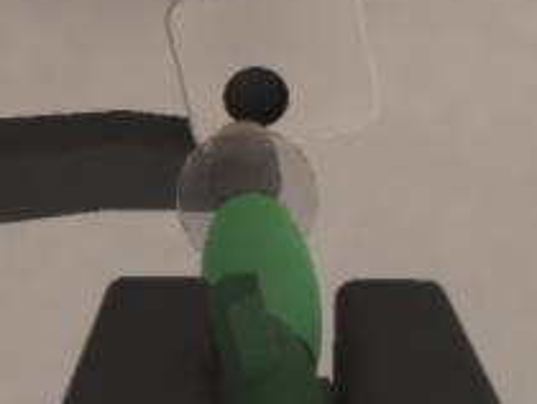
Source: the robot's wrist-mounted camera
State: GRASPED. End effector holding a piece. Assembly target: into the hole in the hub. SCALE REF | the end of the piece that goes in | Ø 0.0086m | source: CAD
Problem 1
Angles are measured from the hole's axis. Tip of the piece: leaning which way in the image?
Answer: Left
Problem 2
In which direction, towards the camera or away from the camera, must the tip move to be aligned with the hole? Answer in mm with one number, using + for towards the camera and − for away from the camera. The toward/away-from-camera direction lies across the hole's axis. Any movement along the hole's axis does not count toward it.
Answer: 0.6
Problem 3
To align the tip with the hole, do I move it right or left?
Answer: right
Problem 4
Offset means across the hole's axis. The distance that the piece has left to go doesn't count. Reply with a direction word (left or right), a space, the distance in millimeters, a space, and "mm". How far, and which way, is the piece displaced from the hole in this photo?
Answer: left 2.0 mm
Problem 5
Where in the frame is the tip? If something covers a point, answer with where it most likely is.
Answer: [242, 151]
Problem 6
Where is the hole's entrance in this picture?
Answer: [256, 97]
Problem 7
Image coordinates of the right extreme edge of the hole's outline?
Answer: [287, 97]
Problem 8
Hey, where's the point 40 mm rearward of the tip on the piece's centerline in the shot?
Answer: [266, 348]
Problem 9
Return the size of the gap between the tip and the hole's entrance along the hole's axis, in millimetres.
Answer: 15.4 mm
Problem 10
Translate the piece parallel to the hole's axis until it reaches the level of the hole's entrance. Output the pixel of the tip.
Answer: [241, 101]
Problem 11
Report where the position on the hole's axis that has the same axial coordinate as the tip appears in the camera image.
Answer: [257, 146]
